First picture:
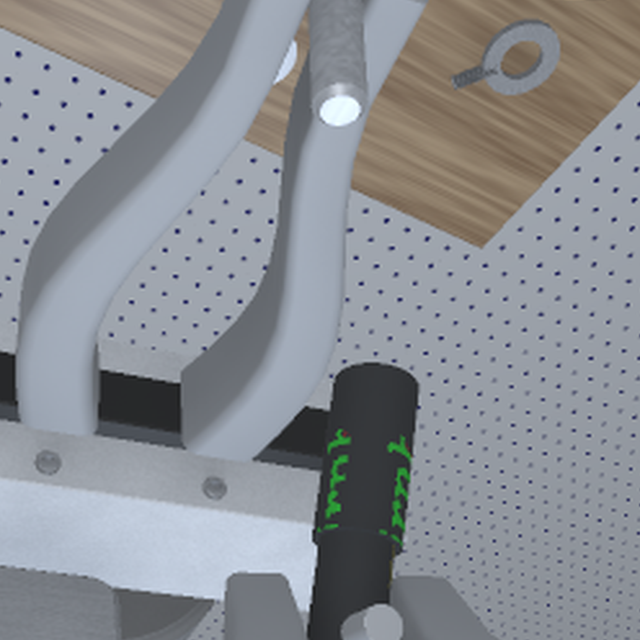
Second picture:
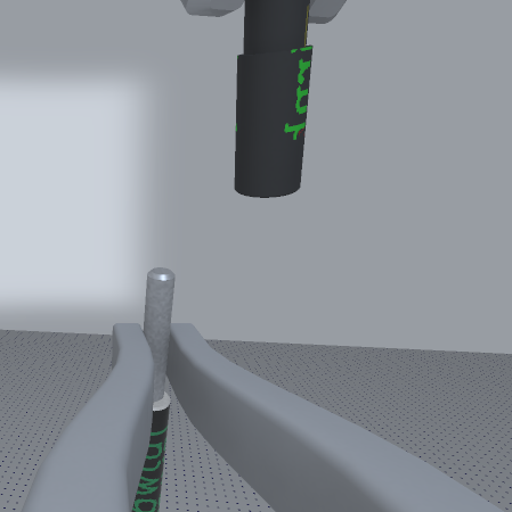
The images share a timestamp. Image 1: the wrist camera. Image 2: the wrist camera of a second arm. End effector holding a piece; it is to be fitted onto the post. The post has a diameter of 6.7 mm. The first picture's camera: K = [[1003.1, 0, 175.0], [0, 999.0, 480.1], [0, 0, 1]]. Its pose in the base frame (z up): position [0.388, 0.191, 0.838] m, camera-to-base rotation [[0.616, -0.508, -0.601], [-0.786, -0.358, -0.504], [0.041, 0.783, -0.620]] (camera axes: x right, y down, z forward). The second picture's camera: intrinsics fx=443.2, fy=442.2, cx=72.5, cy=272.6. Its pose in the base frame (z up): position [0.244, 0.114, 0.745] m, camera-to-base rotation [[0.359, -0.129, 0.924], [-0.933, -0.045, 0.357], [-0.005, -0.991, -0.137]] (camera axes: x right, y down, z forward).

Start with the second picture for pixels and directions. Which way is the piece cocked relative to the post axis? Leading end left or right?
Right
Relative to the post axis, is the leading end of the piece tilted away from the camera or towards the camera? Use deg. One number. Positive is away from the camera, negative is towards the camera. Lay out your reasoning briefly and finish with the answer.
If it were straight, the piece would be seen about 79° from end-on
It's seen about 73° from end-on
Its tail end leans 79 - 73 = 6° towards the camera, so its leading end points away from the camera
Answer: 6
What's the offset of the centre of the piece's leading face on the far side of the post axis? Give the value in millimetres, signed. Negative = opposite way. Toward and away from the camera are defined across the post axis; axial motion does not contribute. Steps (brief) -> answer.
The second picture: leading end at [266, 188], post at [161, 271]
The first picture: leading end at [376, 383], post at [340, 111]
Let g be the gap along the axis, d the offset away from the second picture's camera, and s the offset to the right in the second picture
s ≈ 18.7 mm
In the second picture it looks 16.3 mm out along the axis: 0.93 g + 0.37 d - 0.03 s = 16.3
In the first picture it looks 33.6 mm out along the axis: 0.72 g - 0.49 d + 0.5 s = 33.6
Solving: g = 23.9 mm, d = -14.4 mm
Answer: -14.4
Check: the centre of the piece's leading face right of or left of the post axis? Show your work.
Leading end at [266, 188], post at [161, 271]
Gap along the axis ≈ 24.0 mm
Pushed straight on, it lands at [246, 307]
Its miss has a component of 88.0 px right
Scale that way ≈ 4.7 px/mm
Offset = 88.0 / 4.7 = 18.7 mm
Answer: Right
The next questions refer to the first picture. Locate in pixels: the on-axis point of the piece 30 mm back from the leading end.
[349, 603]
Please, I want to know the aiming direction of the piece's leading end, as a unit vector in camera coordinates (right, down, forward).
[0.18, -0.91, 0.38]
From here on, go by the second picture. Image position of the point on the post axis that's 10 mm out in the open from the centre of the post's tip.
[164, 231]
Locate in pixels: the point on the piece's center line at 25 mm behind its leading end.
[275, 32]
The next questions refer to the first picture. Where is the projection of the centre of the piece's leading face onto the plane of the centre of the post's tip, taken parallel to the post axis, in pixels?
[367, 233]
